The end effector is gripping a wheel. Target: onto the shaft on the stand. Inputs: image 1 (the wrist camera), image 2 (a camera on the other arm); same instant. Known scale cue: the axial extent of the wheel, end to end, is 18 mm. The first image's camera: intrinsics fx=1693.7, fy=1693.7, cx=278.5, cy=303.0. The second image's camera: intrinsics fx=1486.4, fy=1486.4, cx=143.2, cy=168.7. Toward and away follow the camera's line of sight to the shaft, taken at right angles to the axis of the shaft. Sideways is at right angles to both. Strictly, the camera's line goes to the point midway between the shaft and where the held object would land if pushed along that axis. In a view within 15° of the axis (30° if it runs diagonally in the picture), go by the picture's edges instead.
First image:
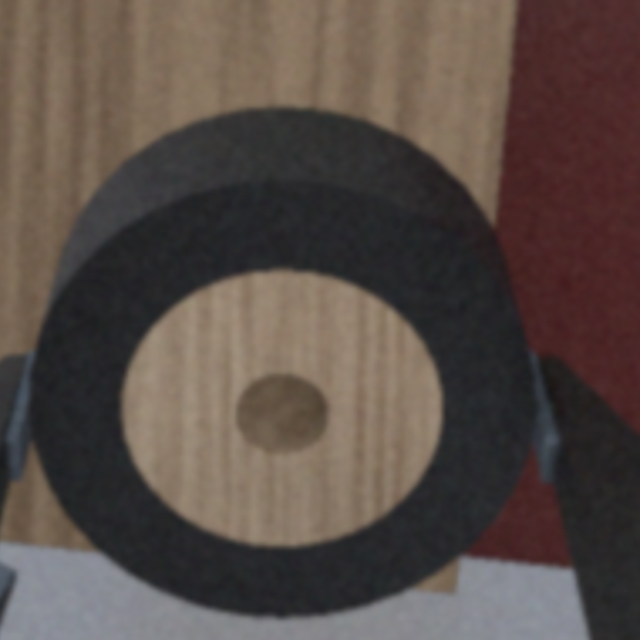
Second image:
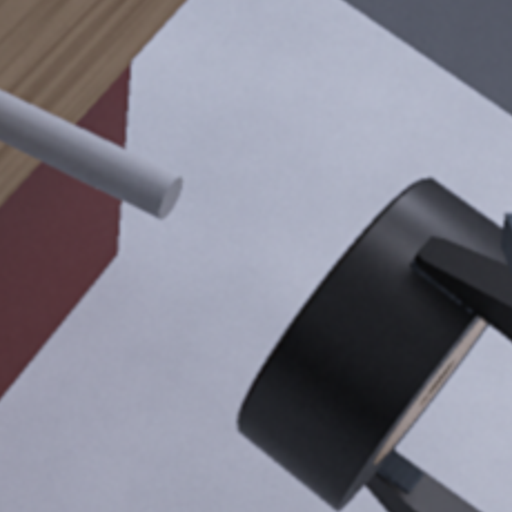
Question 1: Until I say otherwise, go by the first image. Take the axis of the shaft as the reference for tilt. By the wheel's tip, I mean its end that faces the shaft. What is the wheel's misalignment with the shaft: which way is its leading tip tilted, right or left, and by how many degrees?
Left, 10 degrees

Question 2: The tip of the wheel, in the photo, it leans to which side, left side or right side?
left

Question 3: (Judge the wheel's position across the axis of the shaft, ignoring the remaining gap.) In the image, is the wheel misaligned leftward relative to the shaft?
No

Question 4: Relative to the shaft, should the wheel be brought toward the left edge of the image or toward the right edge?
It should be brought toward the left edge.

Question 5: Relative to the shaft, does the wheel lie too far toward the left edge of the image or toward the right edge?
It lies too far toward the right edge.

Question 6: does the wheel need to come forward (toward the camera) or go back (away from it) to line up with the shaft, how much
back, 5.4 mm

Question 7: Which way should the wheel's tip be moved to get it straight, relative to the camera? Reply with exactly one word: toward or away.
away
